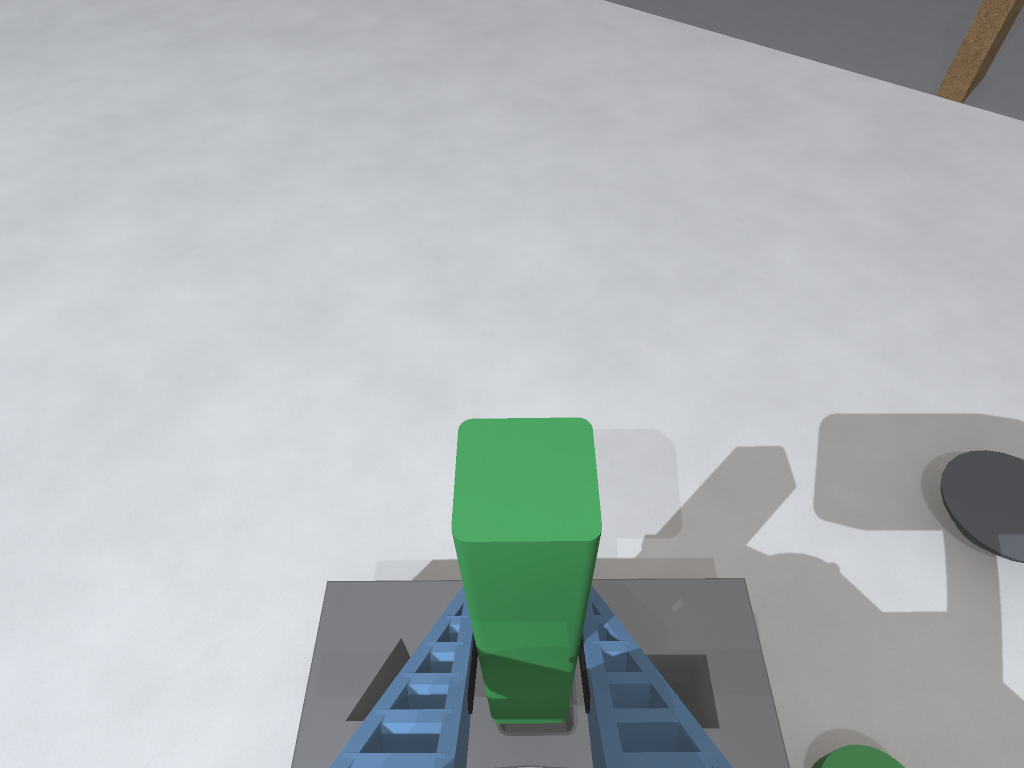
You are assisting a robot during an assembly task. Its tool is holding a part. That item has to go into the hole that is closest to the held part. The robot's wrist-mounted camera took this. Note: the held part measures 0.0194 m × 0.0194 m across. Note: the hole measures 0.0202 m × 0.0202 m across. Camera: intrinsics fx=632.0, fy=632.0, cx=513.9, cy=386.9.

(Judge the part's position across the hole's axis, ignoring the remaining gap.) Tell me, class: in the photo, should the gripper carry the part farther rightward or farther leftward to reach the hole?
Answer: It should carry it farther rightward.
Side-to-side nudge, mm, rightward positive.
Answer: 2.1 mm
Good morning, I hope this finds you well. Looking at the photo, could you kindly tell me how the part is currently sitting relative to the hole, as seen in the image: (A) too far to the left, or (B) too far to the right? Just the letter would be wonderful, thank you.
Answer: A
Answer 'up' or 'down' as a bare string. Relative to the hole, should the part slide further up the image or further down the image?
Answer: up
